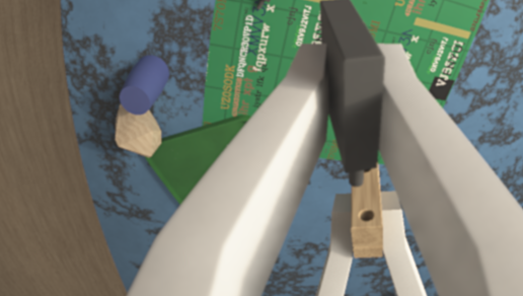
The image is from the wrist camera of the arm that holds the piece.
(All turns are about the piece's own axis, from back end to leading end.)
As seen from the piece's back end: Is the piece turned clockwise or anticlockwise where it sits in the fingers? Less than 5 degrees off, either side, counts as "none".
anticlockwise

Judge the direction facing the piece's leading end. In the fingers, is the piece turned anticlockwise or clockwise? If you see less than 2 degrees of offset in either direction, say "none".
clockwise

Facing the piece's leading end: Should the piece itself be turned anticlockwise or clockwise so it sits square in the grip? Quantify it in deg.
13 degrees anticlockwise

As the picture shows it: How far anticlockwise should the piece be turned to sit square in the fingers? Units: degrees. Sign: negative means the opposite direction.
-13
